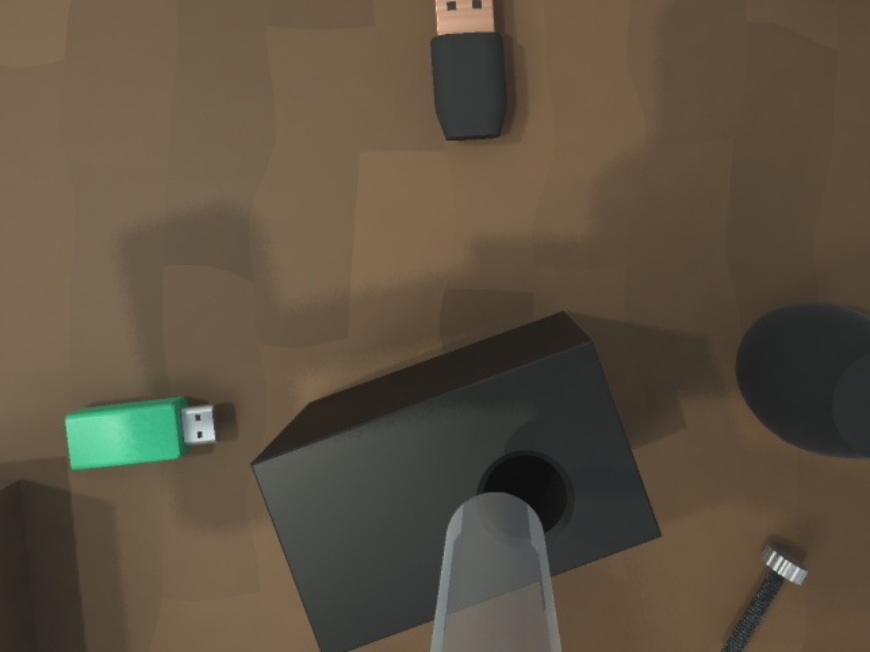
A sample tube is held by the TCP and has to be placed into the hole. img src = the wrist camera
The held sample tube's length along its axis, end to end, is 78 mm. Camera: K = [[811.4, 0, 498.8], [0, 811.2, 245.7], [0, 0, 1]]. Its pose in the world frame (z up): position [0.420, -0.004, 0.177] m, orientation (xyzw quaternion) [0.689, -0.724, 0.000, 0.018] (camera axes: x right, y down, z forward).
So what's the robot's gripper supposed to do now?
Move the sample tube 5.1 mm right and 3.5 mm away from the camera. Then slide it straight in.

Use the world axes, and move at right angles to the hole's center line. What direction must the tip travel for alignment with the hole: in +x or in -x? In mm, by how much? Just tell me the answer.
-x, 3.2 mm

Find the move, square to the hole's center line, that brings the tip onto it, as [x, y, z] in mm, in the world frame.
[-3.2, -5.3, 0.0]

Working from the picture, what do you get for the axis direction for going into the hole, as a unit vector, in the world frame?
[0.00, 0.00, -1.00]

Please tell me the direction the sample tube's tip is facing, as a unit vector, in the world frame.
[0.03, -0.02, -1.00]

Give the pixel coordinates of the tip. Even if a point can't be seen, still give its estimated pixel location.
(495, 537)

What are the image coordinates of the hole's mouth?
(525, 499)

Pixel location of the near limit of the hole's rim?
(520, 457)

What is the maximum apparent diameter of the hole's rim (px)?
85 px

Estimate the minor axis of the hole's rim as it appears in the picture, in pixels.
83 px

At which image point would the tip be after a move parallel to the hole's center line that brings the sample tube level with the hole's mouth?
(492, 481)

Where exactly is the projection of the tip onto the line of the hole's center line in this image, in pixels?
(535, 558)
